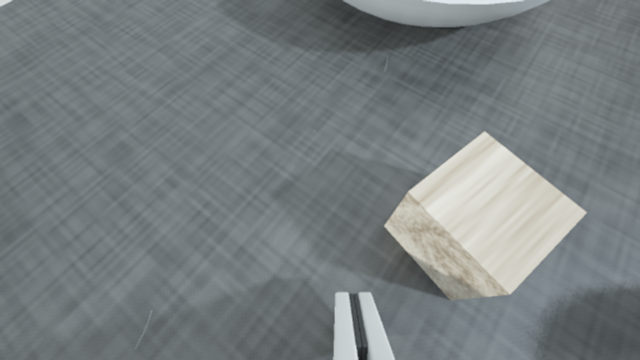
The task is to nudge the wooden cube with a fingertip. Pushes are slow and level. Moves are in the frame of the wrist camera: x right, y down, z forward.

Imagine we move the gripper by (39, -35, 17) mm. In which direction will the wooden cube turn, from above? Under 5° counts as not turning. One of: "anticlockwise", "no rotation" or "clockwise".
clockwise
